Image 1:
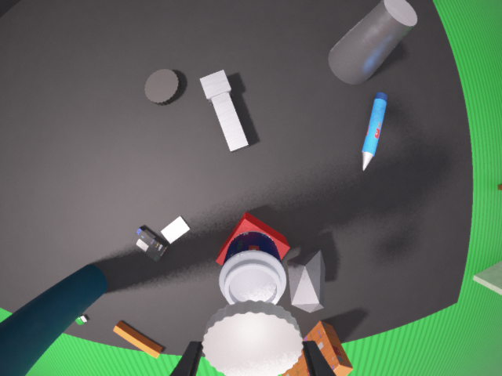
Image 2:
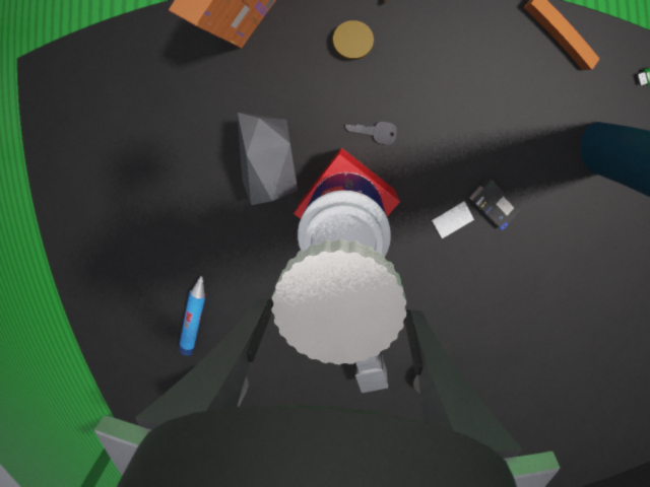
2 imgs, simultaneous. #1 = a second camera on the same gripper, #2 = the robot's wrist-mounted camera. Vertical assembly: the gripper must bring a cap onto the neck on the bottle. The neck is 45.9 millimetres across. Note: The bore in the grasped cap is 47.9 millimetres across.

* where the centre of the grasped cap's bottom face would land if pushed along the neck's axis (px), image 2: (344, 246)
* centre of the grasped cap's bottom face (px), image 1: (252, 337)
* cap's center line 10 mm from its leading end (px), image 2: (338, 311)
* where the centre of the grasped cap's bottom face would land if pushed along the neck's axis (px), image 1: (252, 290)
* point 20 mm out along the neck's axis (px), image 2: (342, 260)
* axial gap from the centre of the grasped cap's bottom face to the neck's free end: 58 mm
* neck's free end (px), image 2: (343, 245)
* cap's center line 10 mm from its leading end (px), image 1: (252, 349)
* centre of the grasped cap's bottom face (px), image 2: (339, 298)
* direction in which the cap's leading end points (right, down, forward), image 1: [-0.01, -0.08, 1.00]
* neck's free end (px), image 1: (252, 290)
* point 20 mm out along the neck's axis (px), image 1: (252, 304)
